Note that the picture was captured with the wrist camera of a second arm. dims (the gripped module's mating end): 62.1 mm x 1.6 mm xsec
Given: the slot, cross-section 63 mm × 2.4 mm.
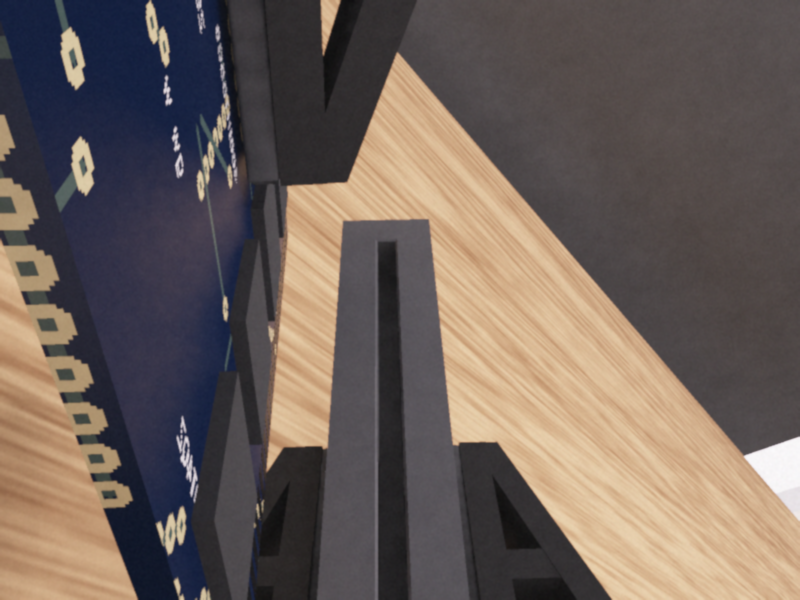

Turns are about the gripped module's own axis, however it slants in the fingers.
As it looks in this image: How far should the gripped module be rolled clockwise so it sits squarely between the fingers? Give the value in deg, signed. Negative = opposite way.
-5
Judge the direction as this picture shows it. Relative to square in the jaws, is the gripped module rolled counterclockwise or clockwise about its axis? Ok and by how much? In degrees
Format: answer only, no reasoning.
Clockwise, 5°
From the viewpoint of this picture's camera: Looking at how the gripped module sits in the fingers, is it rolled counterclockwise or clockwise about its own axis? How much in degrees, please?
Clockwise, 5°
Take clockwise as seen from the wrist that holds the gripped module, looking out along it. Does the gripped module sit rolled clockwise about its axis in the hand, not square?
Yes
